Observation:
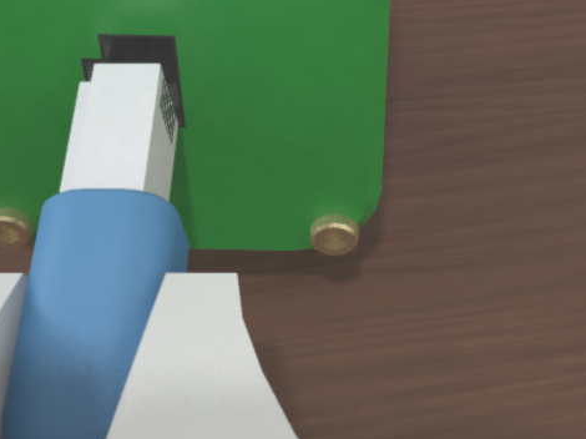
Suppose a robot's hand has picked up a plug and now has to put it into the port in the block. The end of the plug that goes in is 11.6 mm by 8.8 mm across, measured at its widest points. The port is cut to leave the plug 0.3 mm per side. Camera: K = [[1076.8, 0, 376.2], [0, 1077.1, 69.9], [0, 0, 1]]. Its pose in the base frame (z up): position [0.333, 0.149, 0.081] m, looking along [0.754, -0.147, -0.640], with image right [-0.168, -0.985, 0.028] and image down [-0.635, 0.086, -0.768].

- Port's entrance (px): (143, 82)
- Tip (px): (138, 93)
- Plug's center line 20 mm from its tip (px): (111, 271)
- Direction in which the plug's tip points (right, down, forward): [0.00, -0.83, 0.56]
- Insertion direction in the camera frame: [0.00, -0.64, 0.77]
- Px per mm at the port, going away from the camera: 7.0
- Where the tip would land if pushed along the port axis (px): (142, 76)
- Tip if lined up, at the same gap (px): (138, 99)
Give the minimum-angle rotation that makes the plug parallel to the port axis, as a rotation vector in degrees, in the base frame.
[3, 16, -1]
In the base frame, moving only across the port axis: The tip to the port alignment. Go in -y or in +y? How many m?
0.0000 m
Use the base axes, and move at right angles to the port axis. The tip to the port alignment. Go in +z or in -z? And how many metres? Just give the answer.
-z, 0.0008 m
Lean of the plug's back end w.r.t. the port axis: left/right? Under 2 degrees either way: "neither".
Right
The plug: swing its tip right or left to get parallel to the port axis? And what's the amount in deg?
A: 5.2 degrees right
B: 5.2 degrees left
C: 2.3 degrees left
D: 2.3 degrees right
A
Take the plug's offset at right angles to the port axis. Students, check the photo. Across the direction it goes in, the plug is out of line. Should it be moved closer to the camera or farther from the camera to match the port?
Farther
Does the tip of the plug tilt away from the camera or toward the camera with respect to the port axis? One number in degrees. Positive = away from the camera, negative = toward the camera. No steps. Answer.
-15.2
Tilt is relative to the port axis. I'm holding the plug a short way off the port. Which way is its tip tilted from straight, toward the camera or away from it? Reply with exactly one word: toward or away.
toward
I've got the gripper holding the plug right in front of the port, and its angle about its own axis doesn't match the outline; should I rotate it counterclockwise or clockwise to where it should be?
Rotate it 1.6° clockwise.
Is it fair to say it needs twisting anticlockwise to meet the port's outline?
No
